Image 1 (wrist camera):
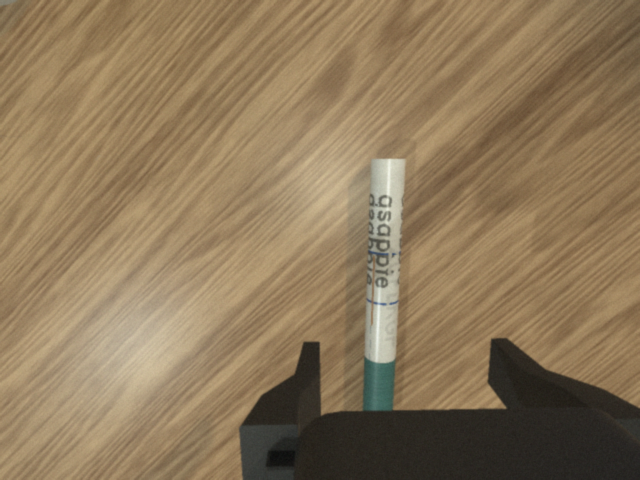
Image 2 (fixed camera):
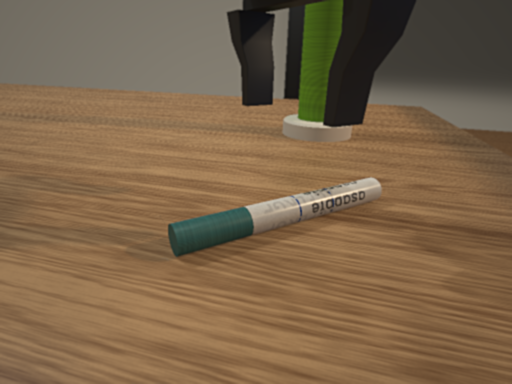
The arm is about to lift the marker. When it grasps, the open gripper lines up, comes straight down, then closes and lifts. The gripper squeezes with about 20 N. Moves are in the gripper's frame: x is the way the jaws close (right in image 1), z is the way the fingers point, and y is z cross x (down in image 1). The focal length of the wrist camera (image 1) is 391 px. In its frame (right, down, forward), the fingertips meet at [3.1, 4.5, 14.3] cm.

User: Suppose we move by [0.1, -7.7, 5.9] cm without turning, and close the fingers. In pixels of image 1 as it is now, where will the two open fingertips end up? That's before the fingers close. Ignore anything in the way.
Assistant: [318, 151] and [449, 148]

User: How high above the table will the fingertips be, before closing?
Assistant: 0.5 cm

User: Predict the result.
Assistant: It's held firmly, and lifts cleanly.

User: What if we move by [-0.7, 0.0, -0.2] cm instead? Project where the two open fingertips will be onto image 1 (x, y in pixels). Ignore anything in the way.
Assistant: [300, 367] and [471, 364]

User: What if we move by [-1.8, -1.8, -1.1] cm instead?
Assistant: [266, 332] and [454, 329]

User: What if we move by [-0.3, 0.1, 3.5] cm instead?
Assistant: [313, 325] and [449, 323]
